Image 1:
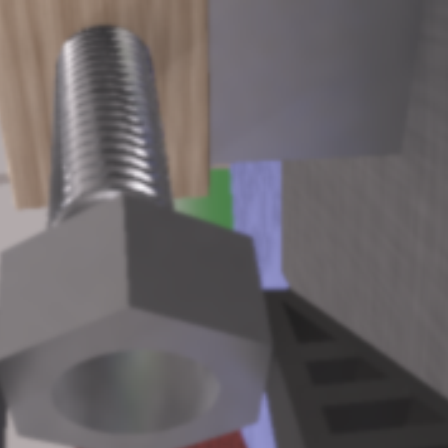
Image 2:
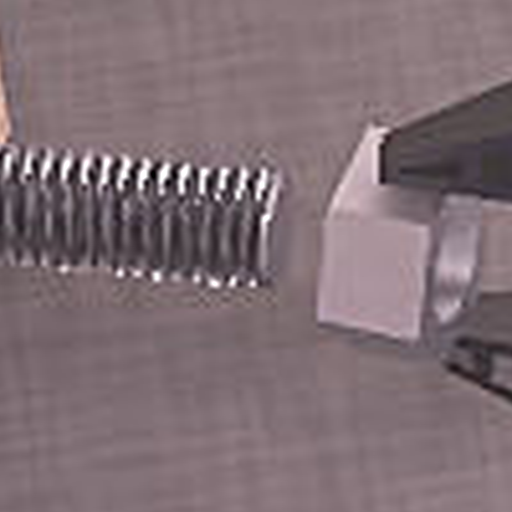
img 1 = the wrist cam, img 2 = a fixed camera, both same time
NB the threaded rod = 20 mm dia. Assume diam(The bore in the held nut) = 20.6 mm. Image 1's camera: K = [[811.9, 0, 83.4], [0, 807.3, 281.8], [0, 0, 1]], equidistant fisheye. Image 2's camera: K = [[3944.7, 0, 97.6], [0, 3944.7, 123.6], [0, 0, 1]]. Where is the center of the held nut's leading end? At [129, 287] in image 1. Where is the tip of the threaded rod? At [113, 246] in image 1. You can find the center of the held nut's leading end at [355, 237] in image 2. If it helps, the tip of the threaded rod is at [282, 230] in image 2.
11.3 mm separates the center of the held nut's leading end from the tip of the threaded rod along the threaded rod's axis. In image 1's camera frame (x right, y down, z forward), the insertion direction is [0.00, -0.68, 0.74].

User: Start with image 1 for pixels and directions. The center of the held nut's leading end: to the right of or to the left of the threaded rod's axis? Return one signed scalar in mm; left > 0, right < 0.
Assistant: -2.0

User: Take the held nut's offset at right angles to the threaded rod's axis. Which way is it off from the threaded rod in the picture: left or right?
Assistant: Right

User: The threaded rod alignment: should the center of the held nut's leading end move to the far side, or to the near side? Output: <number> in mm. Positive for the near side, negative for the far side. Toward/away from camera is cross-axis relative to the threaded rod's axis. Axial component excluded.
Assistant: -2.2

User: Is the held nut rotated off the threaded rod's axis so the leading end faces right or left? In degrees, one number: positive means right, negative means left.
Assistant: 0.5

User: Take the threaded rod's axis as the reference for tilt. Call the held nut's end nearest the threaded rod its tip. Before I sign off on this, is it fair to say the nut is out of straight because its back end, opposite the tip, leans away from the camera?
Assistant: Yes

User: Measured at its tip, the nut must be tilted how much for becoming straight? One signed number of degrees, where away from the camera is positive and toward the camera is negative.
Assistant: +8.9°
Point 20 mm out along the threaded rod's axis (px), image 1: [117, 345]
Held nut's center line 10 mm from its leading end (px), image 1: [132, 348]
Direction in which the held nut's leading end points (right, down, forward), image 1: [-0.01, -0.78, 0.62]
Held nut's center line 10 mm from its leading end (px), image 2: [415, 249]
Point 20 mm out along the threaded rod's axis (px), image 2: [406, 243]
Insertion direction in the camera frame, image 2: [-0.96, -0.09, 0.25]
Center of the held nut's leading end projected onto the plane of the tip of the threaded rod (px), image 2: [285, 230]
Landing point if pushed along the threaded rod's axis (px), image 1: [126, 234]

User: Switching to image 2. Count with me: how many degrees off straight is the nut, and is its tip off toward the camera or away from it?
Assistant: 6.6 degrees, away from the camera.
